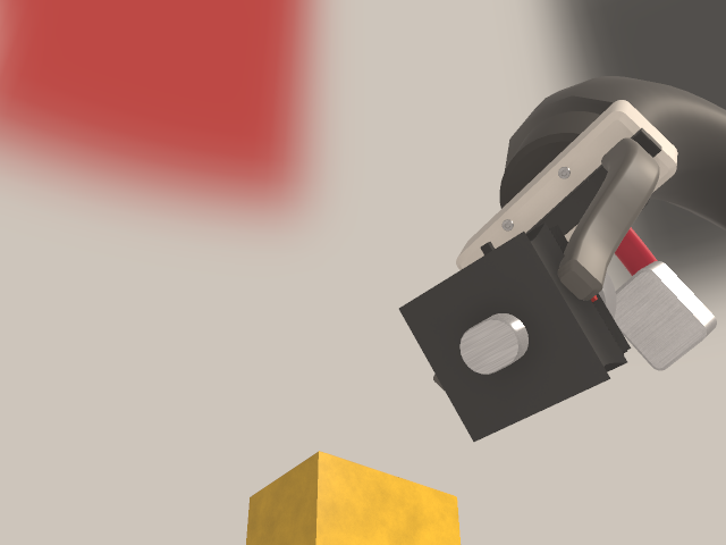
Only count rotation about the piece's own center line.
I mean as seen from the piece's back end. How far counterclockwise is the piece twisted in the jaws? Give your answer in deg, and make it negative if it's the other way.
10
